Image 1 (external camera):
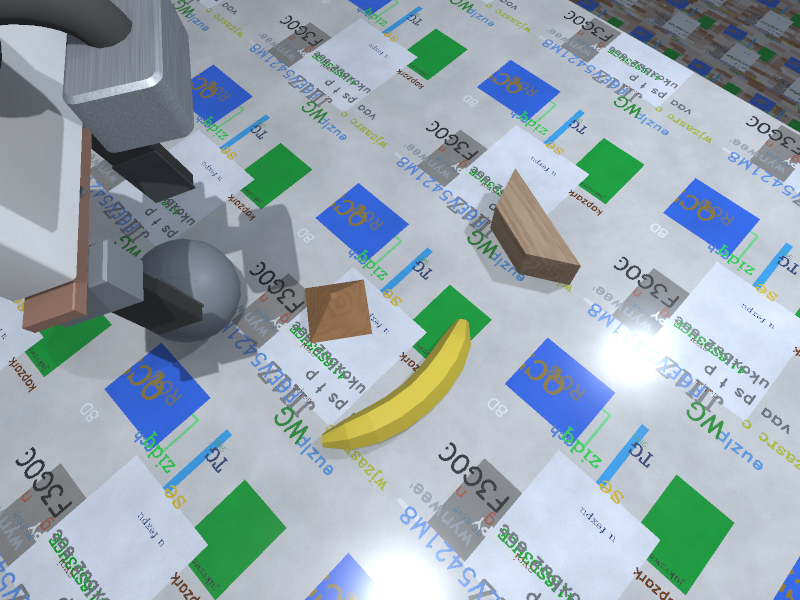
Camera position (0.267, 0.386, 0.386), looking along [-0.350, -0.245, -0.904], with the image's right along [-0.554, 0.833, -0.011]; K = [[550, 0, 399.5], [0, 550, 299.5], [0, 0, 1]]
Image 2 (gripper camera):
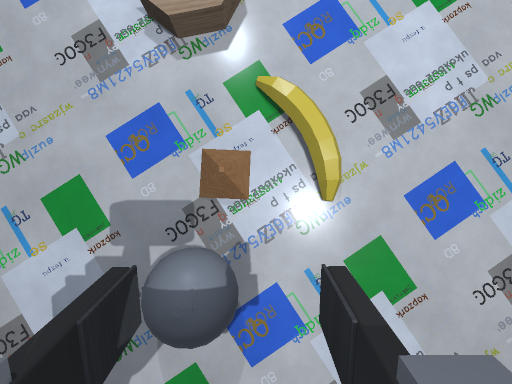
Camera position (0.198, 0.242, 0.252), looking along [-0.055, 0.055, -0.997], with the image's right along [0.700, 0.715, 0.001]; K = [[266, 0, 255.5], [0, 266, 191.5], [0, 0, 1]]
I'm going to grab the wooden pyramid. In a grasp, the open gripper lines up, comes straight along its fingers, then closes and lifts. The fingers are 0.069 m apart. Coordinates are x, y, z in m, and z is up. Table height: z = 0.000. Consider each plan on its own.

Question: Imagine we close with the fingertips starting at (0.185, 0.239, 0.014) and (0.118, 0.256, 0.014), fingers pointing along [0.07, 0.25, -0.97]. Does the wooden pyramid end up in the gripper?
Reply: No.

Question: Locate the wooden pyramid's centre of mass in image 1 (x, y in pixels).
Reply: (336, 306)

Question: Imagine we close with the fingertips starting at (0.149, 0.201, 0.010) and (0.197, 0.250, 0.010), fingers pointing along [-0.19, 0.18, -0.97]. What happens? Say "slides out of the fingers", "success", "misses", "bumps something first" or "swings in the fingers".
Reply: misses
